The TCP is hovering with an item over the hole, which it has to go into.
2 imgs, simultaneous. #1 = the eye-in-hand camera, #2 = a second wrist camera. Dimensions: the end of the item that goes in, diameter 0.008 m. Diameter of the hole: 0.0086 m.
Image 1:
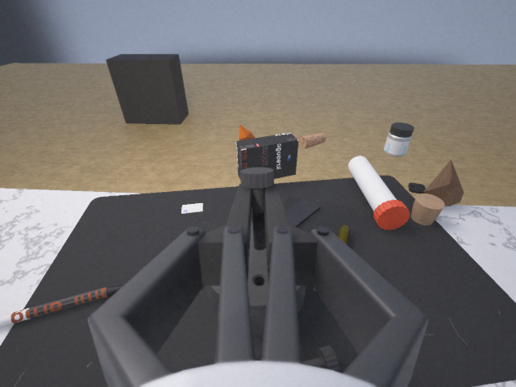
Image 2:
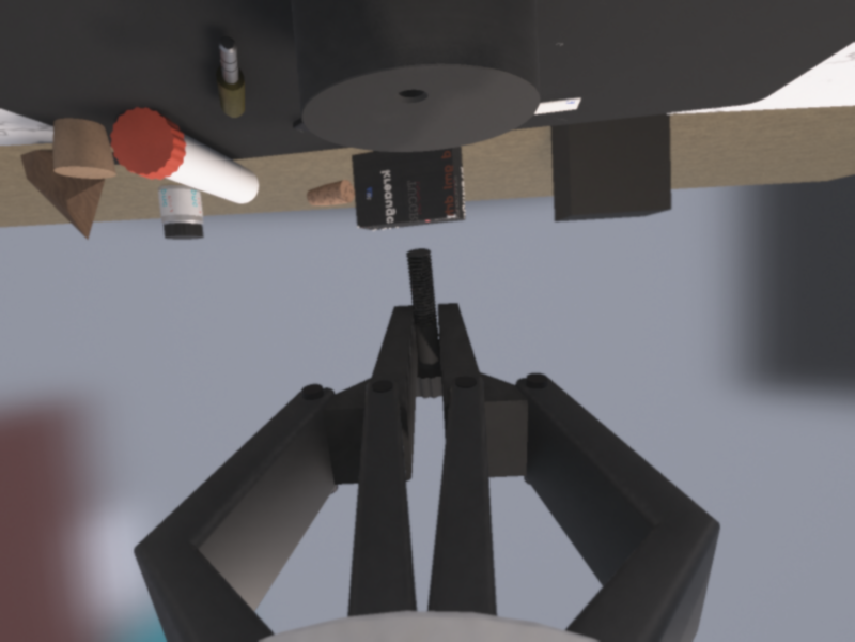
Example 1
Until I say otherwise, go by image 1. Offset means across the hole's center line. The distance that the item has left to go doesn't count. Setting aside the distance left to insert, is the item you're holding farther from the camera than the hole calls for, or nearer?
Nearer
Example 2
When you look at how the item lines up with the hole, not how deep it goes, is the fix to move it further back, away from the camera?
Yes
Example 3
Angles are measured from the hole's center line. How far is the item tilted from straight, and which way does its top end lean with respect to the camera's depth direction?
20 degrees, top end away from the camera
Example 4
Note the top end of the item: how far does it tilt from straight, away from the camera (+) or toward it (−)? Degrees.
20°
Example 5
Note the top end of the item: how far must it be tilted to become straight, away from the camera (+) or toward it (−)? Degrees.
-20°
